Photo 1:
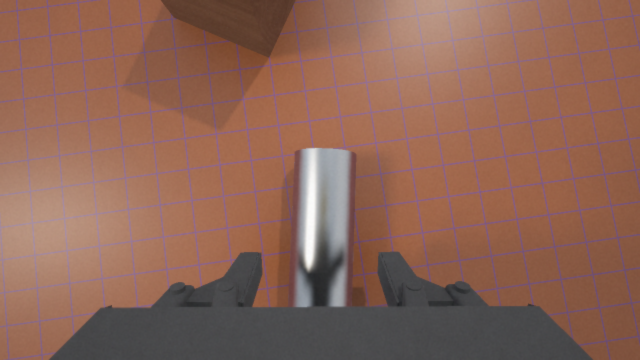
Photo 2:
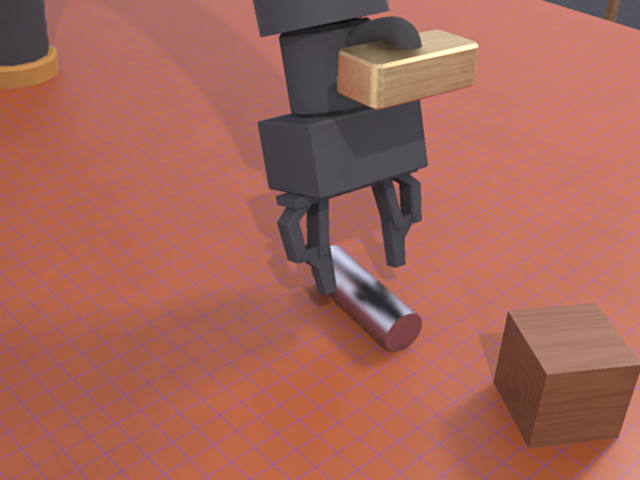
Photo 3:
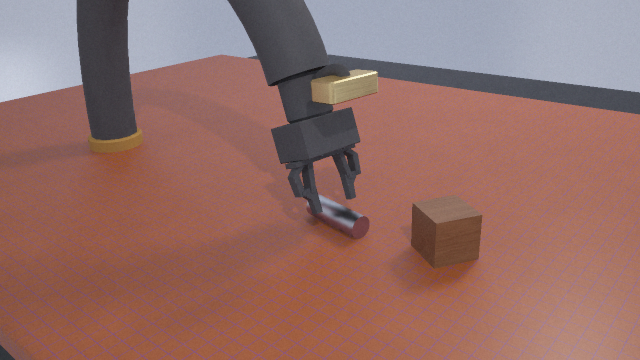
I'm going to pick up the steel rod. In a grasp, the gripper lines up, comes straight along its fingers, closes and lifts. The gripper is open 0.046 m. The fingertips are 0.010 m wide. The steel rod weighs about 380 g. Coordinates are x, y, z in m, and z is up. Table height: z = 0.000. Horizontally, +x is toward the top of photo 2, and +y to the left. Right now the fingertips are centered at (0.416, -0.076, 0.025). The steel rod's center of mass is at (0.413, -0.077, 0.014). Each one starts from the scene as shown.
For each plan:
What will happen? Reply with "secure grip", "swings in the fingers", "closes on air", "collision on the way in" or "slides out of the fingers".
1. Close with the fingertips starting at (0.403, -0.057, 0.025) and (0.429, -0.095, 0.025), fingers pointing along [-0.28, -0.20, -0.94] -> slides out of the fingers
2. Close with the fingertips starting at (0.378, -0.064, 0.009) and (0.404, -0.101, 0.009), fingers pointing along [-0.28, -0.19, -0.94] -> secure grip
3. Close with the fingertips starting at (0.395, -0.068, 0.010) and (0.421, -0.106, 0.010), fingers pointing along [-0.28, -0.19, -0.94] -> secure grip
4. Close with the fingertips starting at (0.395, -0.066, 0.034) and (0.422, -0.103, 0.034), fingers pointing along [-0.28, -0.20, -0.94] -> closes on air
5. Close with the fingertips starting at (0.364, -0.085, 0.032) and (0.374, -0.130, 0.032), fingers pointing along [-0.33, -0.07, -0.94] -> closes on air
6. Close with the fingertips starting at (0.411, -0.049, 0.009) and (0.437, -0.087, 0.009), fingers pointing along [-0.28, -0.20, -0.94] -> secure grip
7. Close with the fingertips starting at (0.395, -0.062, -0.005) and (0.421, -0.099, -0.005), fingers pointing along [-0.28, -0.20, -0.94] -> collision on the way in
